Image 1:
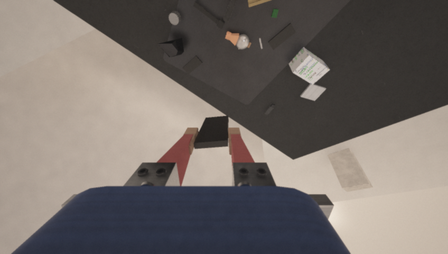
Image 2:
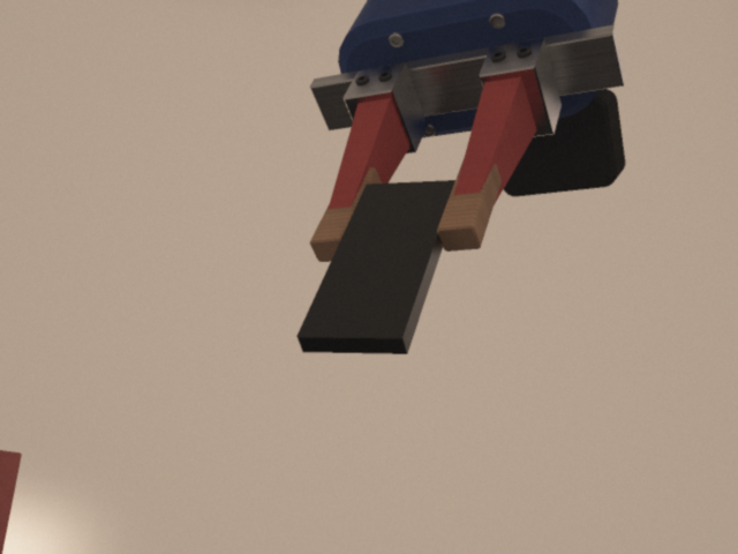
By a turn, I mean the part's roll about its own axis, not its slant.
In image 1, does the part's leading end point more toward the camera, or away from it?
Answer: Away
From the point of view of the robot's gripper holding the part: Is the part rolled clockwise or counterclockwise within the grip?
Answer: Counterclockwise
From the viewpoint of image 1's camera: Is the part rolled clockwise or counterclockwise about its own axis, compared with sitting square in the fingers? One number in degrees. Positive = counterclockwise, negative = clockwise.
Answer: 6.1
